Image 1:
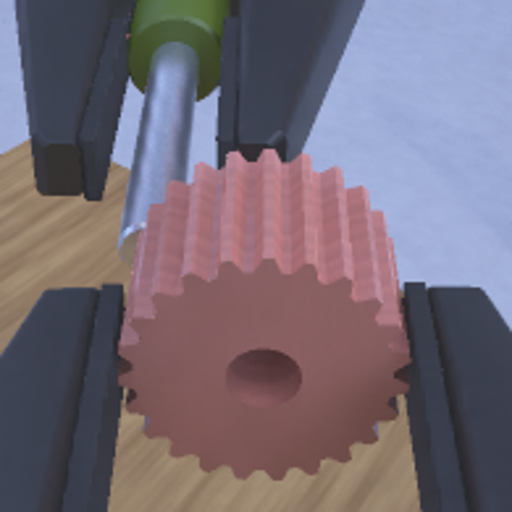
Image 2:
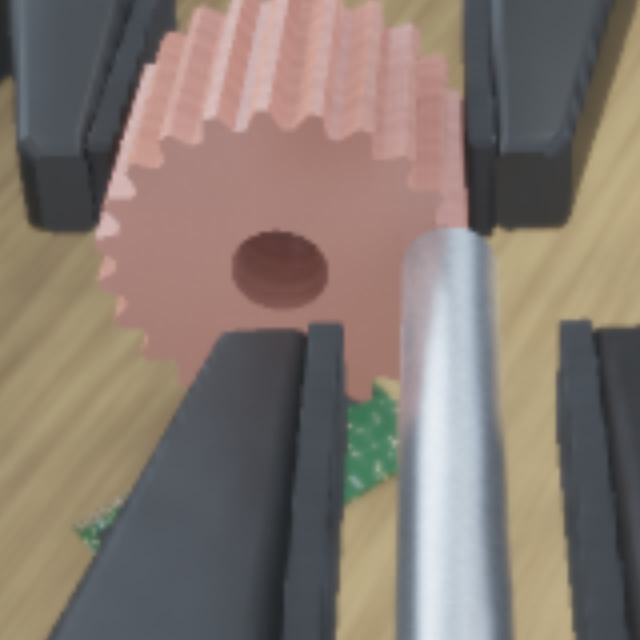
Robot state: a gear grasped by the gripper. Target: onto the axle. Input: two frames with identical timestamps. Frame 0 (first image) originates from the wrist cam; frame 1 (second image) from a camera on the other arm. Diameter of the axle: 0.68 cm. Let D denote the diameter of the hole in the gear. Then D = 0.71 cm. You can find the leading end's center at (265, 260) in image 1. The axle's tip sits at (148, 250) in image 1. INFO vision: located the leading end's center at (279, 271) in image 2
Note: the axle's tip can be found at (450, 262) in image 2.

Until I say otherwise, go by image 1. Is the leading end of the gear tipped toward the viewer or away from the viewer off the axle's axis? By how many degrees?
1 deg away
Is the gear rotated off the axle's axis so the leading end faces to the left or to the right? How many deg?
1 deg right
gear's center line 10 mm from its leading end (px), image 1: (264, 317)
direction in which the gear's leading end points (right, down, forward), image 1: [0.01, -0.48, 0.88]
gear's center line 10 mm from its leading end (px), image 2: (290, 194)
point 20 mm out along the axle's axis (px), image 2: (448, 122)
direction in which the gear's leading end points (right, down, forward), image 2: [0.02, 0.50, -0.87]
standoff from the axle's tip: 0 mm
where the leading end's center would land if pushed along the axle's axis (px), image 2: (279, 274)
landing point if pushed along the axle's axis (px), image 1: (265, 257)
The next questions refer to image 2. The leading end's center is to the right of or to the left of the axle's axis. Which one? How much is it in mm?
12 mm left
